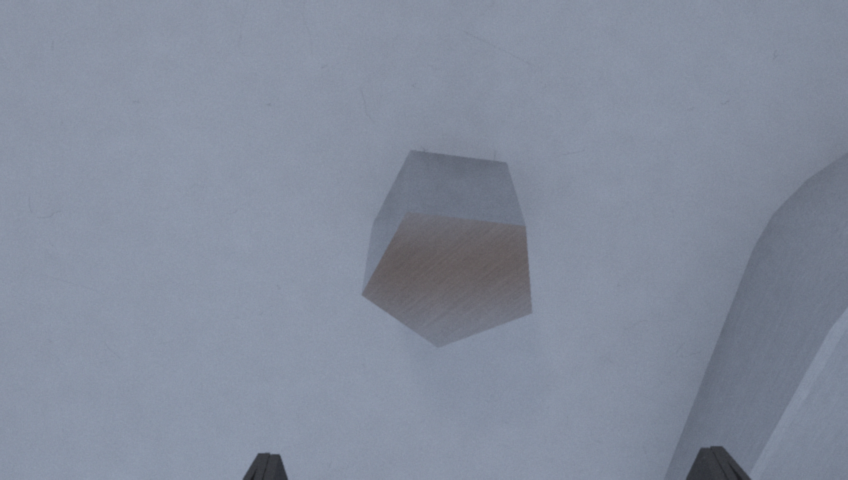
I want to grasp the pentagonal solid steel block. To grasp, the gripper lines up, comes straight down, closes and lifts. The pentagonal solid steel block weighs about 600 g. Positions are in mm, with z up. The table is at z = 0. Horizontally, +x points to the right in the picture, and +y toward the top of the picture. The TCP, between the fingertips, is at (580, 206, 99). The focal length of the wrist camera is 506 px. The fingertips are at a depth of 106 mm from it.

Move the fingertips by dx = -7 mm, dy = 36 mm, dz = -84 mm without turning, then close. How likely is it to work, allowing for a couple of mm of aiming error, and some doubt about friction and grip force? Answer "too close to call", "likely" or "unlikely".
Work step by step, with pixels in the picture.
Open fingertips: (307, 151) and (579, 143)
Their height above the table: 15 mm
Way in: clear.
The fingers overlap it by 25 mm from their tips.
They meet a corner or a slope.
That's too steep for friction to hold.
Answer: unlikely

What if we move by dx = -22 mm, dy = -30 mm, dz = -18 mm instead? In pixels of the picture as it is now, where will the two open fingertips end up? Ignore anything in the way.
(238, 474) and (544, 469)

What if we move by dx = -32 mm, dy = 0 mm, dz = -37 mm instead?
(200, 346) and (508, 340)

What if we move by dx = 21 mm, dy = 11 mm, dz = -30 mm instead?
(395, 334) and (734, 327)
